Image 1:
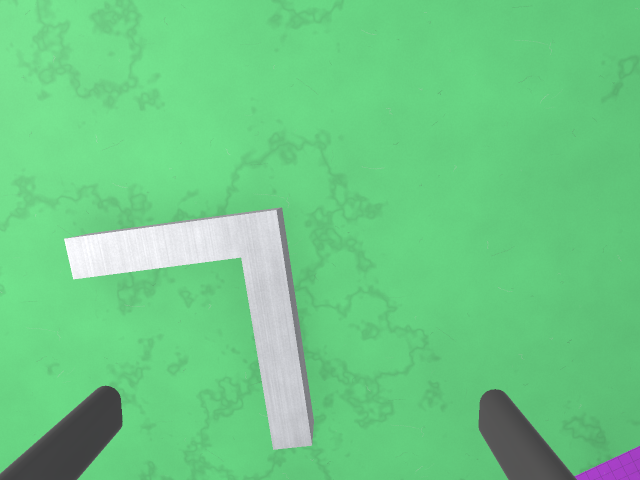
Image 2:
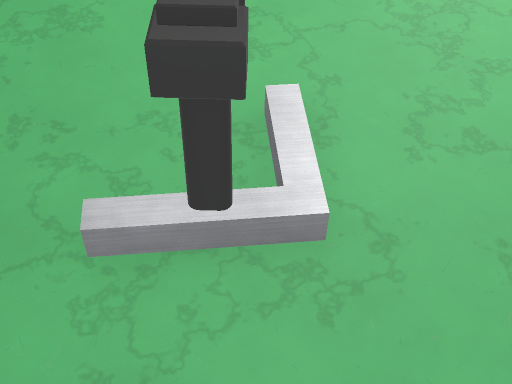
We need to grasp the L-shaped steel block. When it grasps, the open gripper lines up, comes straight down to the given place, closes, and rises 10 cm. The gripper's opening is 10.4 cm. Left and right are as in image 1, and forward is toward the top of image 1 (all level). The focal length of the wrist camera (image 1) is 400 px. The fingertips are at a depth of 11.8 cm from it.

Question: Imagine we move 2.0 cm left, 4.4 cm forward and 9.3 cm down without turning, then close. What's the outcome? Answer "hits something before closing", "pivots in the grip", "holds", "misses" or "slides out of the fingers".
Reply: hits something before closing

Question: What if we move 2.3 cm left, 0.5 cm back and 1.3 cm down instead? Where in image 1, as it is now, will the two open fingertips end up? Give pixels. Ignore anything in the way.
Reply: (76, 398) and (389, 401)

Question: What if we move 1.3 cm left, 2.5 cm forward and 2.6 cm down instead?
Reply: (121, 300) and (417, 300)
